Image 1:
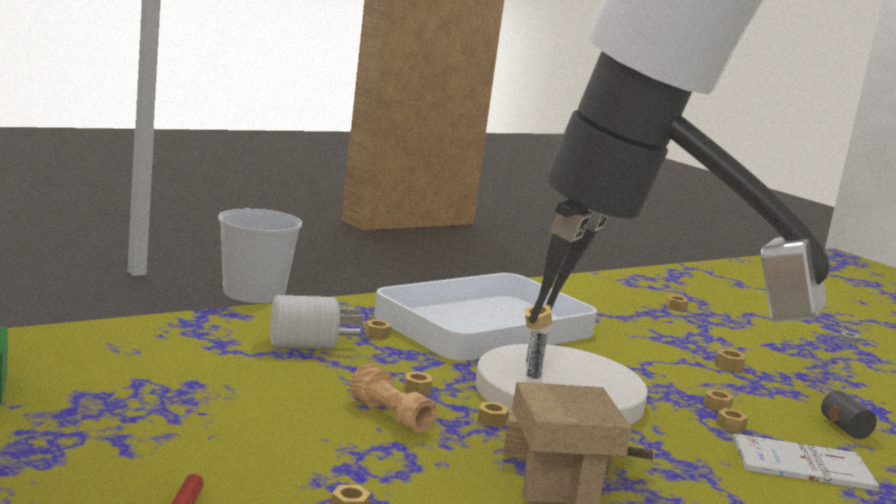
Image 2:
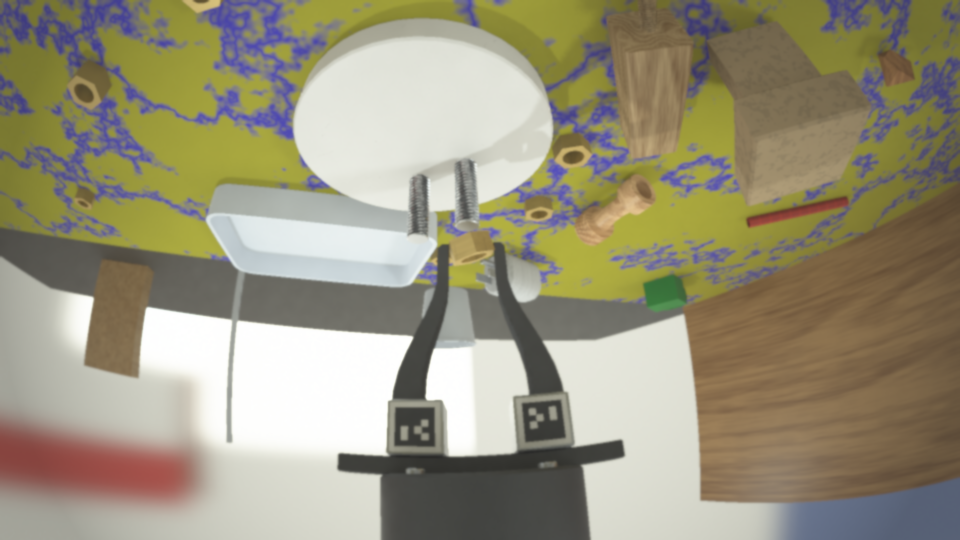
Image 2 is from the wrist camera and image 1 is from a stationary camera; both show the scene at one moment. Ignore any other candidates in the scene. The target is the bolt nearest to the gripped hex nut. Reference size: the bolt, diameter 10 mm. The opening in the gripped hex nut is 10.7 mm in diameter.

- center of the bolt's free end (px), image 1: [540, 330]
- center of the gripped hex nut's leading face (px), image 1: [539, 322]
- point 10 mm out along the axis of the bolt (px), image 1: [543, 314]
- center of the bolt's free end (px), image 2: [467, 226]
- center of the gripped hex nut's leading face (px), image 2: [467, 238]
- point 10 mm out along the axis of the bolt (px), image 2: [468, 249]
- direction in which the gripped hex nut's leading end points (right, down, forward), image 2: [-0.31, -0.94, 0.16]
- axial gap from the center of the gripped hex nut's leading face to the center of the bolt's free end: 4.4 mm
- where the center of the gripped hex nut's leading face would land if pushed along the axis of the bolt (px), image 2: [467, 228]
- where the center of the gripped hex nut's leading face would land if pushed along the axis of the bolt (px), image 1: [538, 329]
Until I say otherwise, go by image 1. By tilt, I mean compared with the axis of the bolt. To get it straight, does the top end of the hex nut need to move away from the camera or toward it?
Away
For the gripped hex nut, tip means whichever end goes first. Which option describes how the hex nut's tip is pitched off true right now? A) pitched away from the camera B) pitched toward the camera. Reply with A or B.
A
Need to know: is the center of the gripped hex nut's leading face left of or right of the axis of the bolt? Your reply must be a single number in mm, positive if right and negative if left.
-1.7
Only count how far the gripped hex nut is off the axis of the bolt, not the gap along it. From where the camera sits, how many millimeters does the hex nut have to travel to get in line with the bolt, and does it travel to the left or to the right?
1.7 mm, to the right
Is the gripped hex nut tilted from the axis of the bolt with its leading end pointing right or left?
right
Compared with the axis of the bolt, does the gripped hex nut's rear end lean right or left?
left
